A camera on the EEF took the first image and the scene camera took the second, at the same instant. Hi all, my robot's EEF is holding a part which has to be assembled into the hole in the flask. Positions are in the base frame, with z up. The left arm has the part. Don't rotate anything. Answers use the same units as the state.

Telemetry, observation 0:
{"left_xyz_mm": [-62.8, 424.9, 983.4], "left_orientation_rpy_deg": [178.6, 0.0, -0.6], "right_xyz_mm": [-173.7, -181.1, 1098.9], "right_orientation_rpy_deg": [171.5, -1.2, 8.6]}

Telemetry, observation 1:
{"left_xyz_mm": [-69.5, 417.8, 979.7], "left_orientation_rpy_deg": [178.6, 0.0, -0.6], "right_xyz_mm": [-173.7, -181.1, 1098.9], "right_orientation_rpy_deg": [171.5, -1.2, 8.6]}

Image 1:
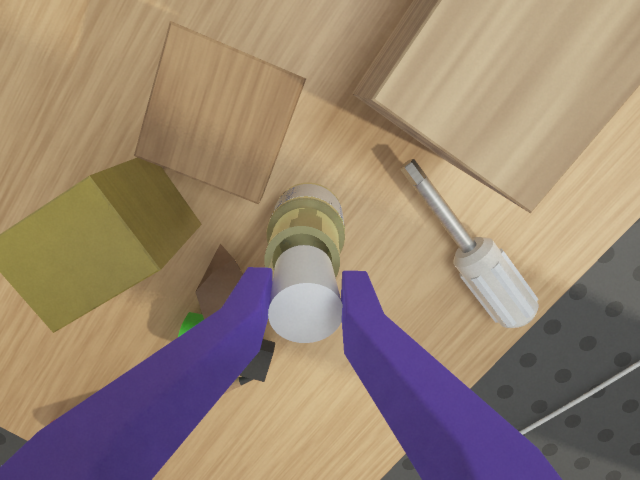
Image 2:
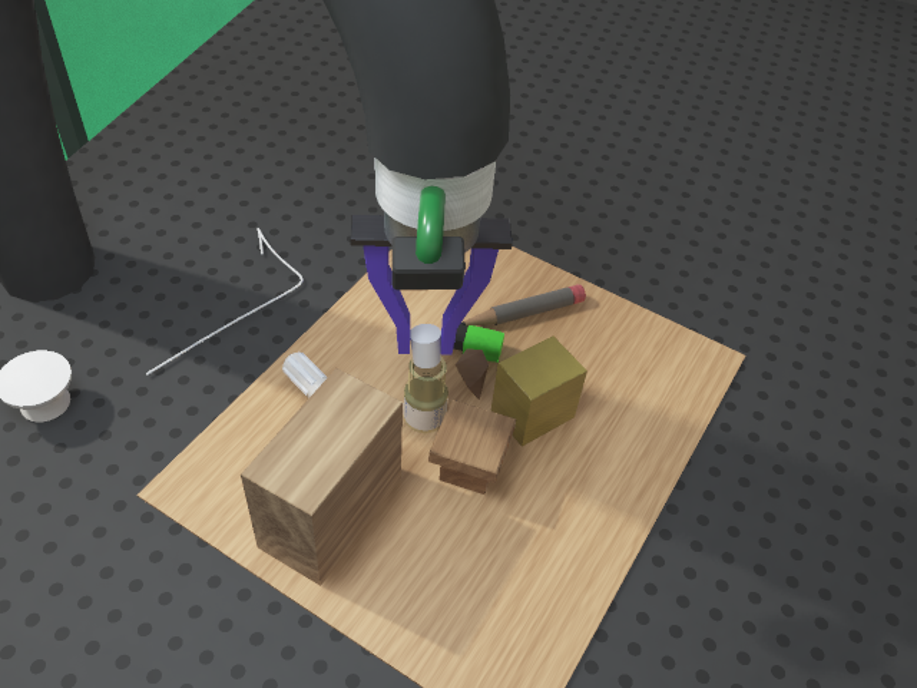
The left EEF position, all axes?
[-69.5, 417.8, 979.7]
